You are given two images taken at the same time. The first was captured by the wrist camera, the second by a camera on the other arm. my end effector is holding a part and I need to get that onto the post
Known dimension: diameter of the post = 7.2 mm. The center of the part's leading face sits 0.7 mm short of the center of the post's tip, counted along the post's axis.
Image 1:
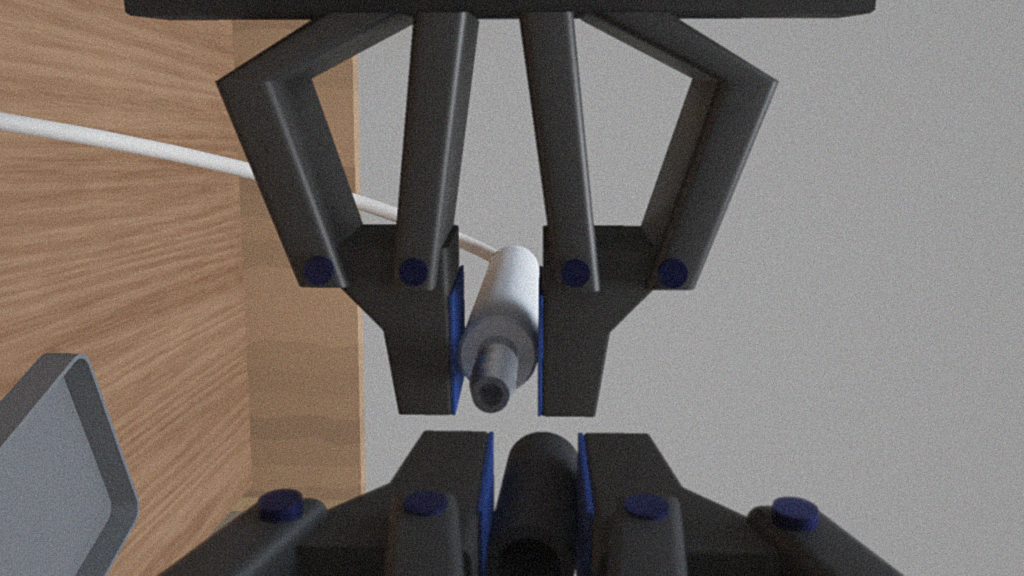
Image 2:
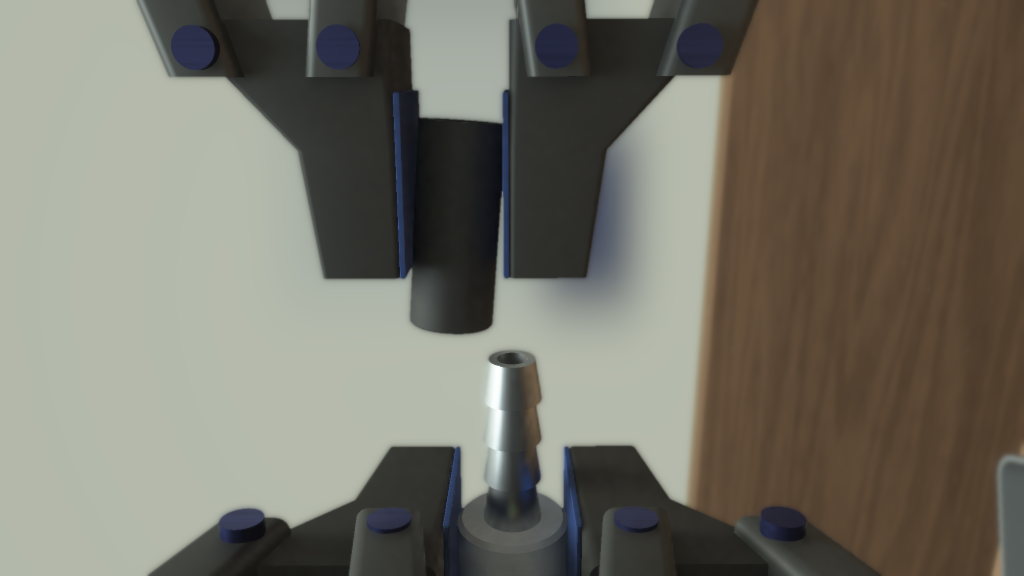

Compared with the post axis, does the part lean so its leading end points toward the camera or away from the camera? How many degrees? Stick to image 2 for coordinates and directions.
toward, 4 deg
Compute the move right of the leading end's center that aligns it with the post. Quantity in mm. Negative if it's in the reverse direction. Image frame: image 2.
7.4
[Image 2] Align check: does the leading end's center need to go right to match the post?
yes
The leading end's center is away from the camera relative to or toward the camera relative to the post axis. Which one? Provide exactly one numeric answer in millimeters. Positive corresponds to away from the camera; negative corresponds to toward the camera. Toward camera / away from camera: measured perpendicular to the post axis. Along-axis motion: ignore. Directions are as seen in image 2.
10.6
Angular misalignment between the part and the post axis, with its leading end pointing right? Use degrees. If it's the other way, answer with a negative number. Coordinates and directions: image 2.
-4
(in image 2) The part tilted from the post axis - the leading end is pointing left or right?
left
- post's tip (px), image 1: [490, 395]
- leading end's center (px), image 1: [543, 464]
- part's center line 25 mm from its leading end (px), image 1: [529, 564]
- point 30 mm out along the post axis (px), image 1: [474, 483]
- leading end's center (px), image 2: [451, 323]
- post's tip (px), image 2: [512, 358]
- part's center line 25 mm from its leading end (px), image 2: [462, 125]
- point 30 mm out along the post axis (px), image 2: [511, 95]
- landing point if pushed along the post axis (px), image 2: [451, 327]
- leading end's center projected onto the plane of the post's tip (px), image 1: [543, 462]
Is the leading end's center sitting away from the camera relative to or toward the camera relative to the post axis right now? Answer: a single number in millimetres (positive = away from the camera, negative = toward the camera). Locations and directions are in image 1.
9.8
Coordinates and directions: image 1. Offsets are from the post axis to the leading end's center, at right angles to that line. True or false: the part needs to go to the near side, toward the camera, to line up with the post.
True
